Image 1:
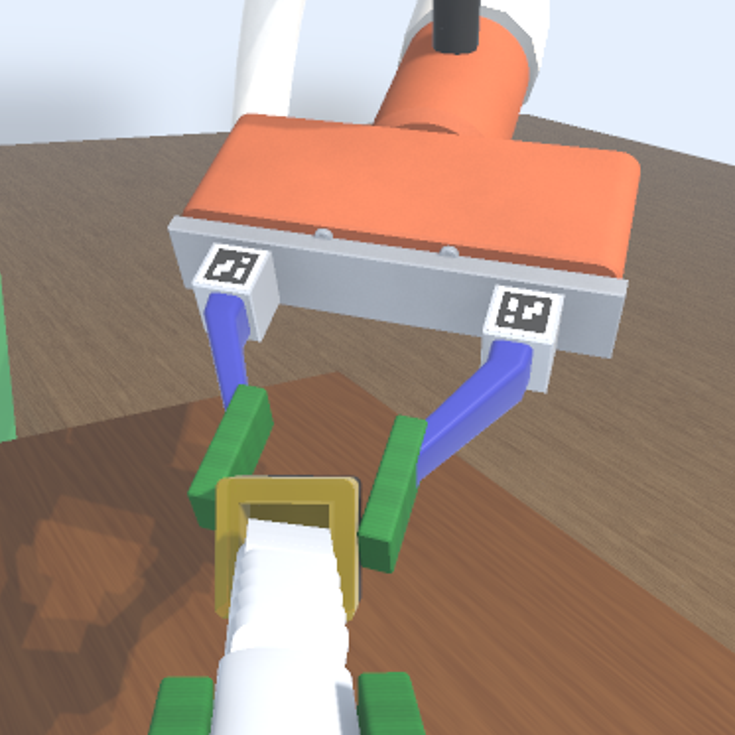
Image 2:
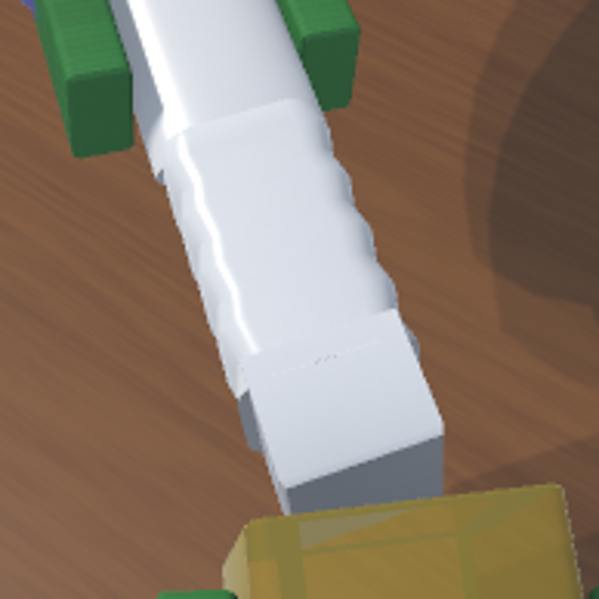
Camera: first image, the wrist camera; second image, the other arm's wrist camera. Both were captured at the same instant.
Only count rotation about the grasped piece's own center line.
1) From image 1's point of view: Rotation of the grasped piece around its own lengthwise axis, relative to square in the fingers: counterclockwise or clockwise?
clockwise
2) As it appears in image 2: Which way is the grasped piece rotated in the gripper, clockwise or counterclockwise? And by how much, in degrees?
counterclockwise, 9°
